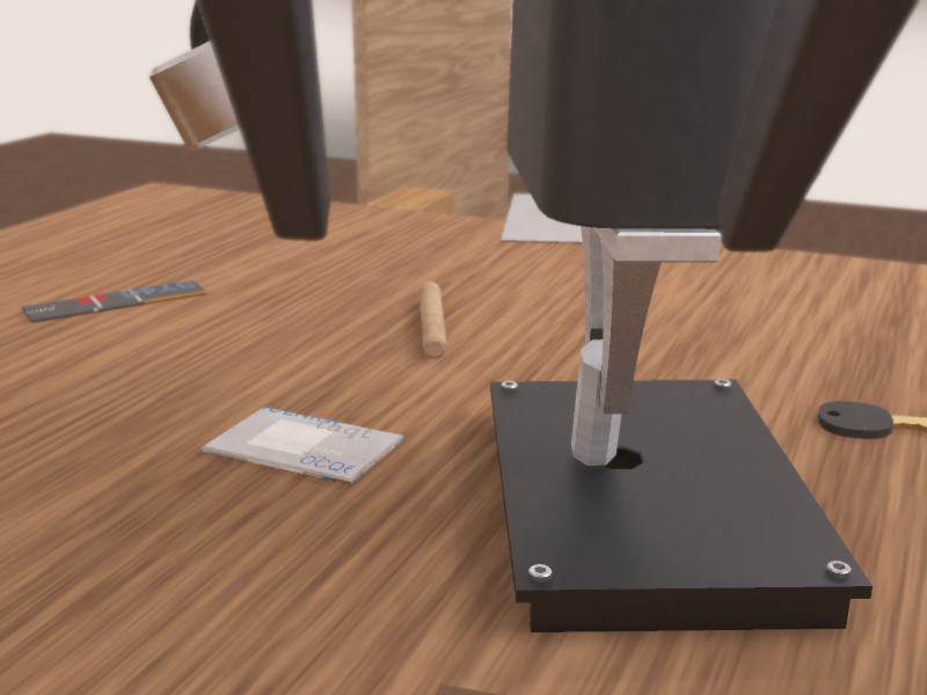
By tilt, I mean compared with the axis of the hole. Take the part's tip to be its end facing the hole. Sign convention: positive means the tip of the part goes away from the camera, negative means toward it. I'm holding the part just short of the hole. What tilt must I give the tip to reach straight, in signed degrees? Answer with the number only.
-20.8

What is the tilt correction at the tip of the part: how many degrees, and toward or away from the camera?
20.8° toward the camera

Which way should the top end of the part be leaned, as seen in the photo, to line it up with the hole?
Left

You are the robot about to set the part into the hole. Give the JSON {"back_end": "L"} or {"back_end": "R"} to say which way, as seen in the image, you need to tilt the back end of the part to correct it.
{"back_end": "L"}

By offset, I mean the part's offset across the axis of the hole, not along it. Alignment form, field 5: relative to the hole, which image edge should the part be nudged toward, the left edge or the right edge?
Right edge

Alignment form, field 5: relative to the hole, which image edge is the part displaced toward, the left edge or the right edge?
Left edge
